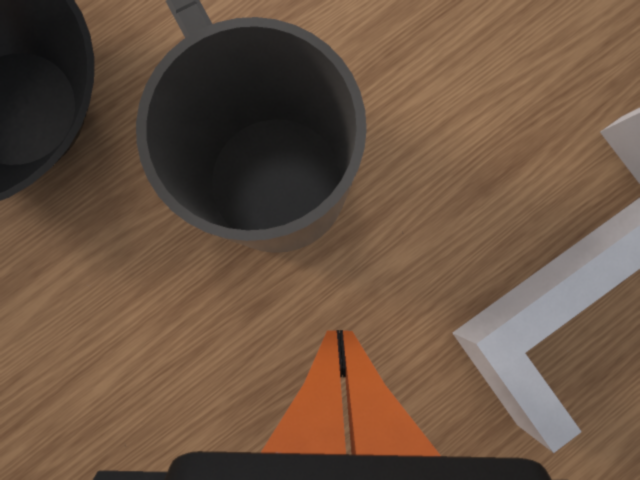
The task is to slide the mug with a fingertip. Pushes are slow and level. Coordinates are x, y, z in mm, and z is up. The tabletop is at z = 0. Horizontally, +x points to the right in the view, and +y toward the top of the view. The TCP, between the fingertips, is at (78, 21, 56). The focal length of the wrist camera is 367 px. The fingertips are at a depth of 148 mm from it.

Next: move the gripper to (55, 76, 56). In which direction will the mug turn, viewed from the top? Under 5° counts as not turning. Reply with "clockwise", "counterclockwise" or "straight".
straight

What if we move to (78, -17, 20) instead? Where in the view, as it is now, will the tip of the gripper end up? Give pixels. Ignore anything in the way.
(335, 398)

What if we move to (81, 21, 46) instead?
(344, 330)

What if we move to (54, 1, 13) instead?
(287, 358)

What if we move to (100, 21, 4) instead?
(372, 317)

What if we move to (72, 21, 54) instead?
(322, 333)

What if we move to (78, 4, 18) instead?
(334, 354)

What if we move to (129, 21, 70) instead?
(479, 340)
